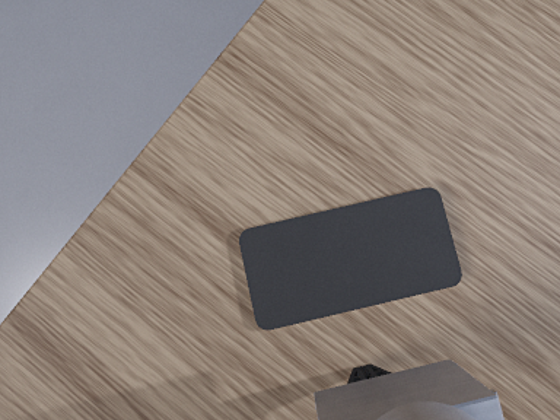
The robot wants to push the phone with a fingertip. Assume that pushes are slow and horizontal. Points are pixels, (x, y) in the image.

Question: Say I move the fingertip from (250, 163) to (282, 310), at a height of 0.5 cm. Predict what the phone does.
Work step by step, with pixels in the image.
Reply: In the image, it goes mostly down.
The center of mass is at (349, 256).
The push's line passes left of the center of mass.
Pushing down, left of the center of mass, turns it counterclockwise.
Answer: It slides, and turns counterclockwise by about 35° (seen from above).
